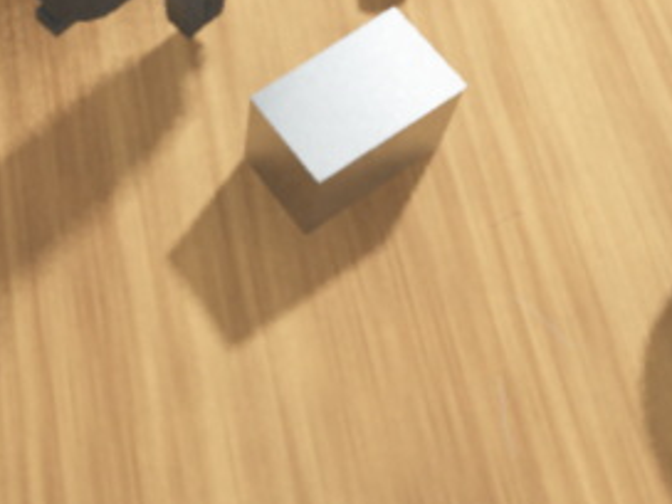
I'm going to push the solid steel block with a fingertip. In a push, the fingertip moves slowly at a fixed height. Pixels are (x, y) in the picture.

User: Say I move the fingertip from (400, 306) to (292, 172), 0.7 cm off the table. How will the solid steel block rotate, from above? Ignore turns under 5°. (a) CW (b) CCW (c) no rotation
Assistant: a
